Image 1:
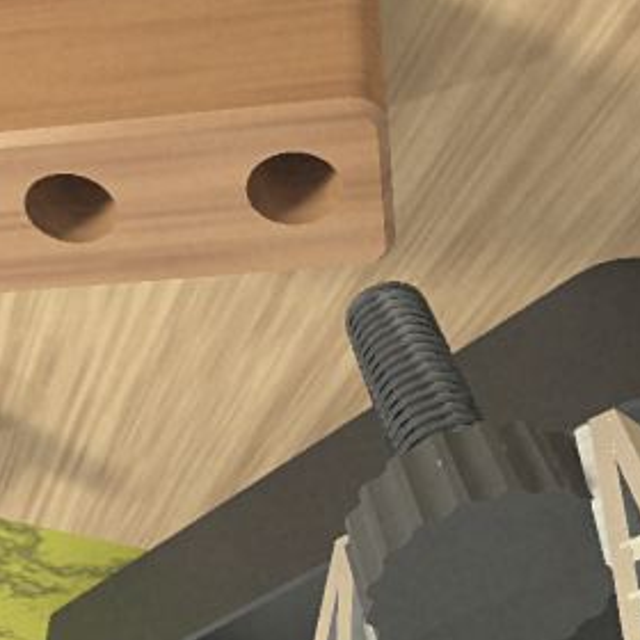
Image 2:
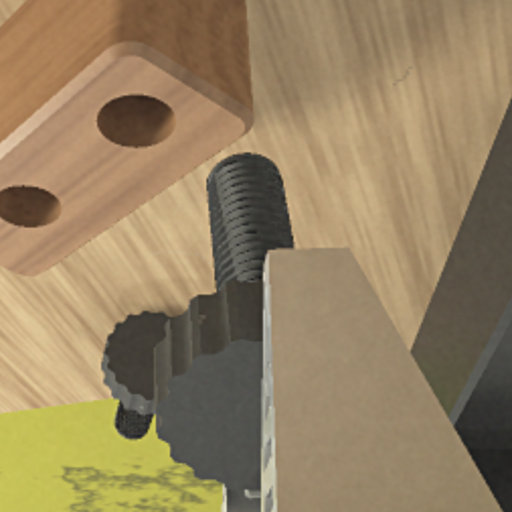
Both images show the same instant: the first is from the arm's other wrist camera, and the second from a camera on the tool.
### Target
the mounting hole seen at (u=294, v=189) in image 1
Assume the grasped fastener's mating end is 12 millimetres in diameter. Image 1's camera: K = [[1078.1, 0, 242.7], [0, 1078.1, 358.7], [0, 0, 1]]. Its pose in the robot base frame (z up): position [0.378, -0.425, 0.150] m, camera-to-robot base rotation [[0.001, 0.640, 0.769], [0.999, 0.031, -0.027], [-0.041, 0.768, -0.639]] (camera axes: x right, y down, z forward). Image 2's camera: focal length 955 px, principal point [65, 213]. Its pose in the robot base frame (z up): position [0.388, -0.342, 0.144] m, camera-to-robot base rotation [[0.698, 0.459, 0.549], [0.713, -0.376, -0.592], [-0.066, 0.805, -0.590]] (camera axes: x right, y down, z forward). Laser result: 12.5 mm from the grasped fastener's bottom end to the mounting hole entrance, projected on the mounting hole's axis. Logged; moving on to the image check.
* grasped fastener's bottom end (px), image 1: [385, 314]
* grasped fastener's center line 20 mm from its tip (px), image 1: [425, 409]
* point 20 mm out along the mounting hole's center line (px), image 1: [292, 295]
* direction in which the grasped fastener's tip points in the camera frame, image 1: [-0.15, -0.62, 0.77]
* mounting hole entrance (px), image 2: [136, 122]
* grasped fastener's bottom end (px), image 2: [244, 181]
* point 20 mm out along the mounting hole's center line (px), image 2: [133, 219]
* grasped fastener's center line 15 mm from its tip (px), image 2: [252, 242]
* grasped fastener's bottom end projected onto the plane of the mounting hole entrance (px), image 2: [240, 122]
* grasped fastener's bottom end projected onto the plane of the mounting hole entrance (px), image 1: [381, 250]
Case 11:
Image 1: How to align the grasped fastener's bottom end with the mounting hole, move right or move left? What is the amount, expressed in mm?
12.2 mm left
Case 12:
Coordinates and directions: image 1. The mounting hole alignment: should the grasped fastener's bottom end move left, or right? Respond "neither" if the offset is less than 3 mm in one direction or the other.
left
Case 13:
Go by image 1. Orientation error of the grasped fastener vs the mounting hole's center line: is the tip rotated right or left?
left
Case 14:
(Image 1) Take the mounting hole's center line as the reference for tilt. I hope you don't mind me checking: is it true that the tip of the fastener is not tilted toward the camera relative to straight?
Yes
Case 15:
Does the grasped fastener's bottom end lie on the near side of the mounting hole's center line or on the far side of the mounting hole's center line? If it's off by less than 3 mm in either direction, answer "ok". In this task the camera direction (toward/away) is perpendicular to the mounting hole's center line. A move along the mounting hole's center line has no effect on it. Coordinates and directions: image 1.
far side
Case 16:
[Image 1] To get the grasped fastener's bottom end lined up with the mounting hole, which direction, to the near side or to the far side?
near side
